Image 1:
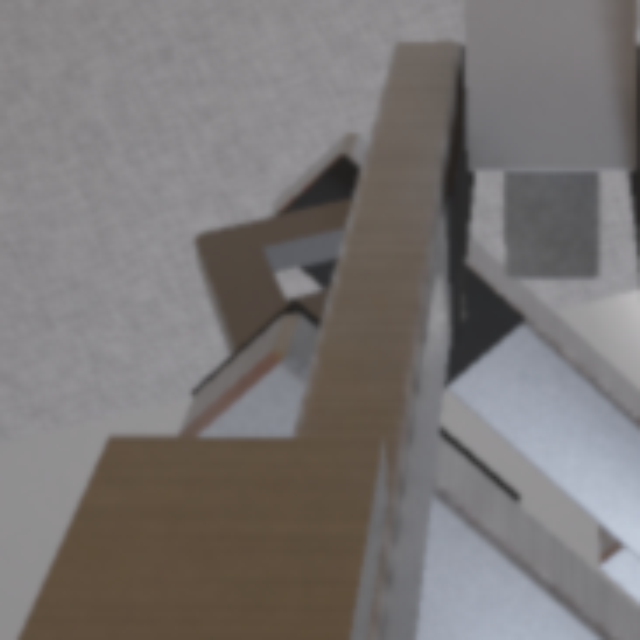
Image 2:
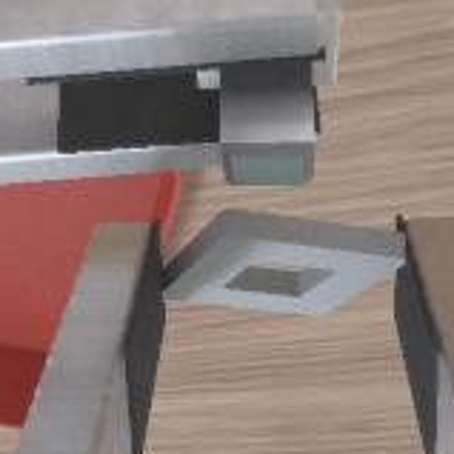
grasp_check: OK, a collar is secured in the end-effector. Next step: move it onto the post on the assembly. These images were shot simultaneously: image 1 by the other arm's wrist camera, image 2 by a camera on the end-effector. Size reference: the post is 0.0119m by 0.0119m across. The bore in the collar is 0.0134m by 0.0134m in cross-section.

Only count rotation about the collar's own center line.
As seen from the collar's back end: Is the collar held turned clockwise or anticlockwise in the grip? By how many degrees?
Clockwise, 25 degrees
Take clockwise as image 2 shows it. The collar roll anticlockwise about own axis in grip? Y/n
No
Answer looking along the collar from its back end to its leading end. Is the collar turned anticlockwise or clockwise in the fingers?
Clockwise
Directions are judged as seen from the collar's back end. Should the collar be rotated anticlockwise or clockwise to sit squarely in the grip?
Anticlockwise
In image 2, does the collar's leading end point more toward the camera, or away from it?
Away
